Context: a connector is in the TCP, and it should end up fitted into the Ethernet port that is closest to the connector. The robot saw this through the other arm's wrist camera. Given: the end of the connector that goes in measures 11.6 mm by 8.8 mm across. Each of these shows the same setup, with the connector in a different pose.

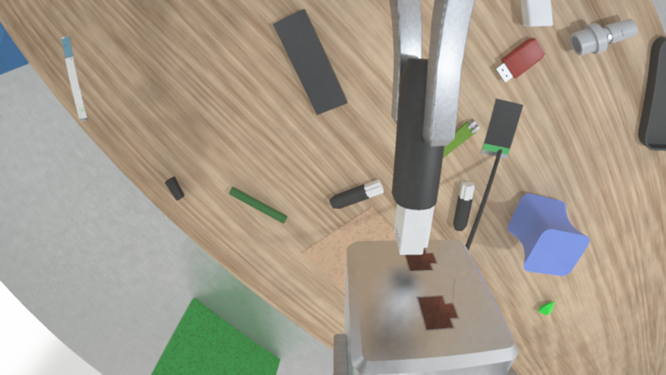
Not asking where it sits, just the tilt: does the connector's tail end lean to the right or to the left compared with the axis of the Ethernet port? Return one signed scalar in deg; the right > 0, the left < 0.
0
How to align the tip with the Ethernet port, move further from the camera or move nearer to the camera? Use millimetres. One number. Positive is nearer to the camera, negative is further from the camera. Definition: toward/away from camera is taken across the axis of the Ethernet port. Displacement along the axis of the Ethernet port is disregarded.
-2.7
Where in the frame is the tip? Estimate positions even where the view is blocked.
(407, 243)
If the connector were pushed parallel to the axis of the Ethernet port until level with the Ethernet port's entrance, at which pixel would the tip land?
(405, 262)
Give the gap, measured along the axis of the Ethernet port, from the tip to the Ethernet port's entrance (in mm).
6.9 mm

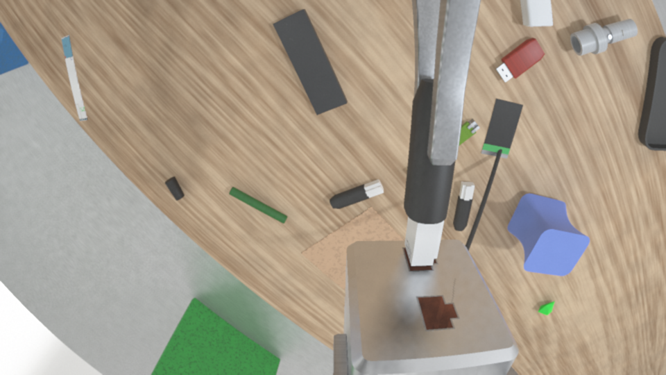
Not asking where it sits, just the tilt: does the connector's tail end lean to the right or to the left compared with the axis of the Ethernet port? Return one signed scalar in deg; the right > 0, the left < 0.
0
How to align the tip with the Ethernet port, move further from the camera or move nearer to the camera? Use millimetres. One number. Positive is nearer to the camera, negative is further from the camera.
0.0
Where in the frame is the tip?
(418, 254)
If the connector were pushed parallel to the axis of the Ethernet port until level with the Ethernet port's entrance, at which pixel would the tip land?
(417, 258)
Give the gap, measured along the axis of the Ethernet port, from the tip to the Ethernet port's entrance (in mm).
1.5 mm

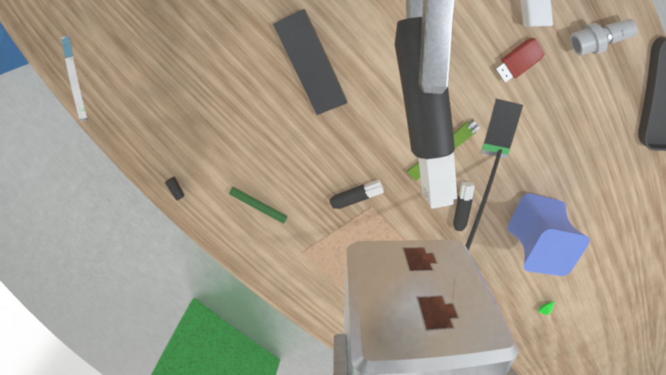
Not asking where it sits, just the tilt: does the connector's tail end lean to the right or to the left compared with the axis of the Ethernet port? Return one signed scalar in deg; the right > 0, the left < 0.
-12
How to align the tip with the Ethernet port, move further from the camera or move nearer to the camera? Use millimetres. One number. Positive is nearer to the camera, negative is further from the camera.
5.9
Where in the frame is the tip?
(437, 199)
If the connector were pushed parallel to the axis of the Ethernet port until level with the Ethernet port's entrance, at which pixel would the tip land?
(428, 249)
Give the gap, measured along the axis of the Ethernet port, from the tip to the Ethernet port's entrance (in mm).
18.4 mm

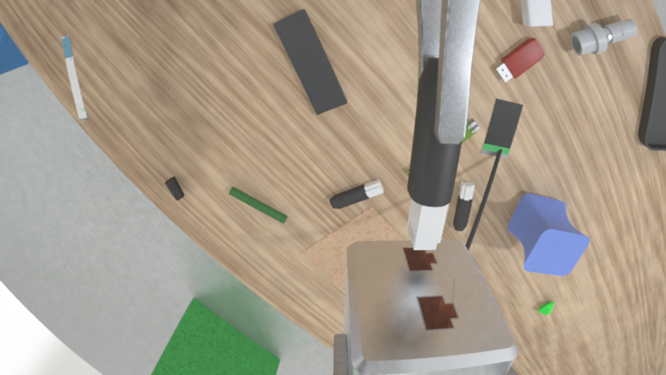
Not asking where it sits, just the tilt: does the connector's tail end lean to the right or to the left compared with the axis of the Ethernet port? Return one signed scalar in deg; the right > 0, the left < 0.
2
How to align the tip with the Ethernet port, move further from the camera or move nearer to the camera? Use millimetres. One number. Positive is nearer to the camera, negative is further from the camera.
0.2
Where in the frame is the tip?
(420, 239)
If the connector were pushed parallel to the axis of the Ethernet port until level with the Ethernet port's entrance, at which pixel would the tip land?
(417, 258)
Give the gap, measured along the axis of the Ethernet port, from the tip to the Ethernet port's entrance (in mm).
7.3 mm

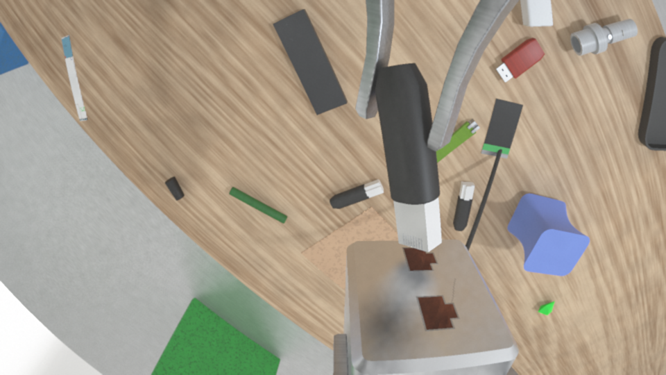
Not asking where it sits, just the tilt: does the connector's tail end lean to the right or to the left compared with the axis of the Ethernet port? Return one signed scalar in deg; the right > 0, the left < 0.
-13
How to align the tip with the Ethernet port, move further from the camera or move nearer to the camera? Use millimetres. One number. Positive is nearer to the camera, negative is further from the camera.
-0.1
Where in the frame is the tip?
(419, 243)
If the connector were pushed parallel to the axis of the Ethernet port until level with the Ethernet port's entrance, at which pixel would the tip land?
(417, 259)
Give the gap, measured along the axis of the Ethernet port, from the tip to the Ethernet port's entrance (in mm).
5.8 mm
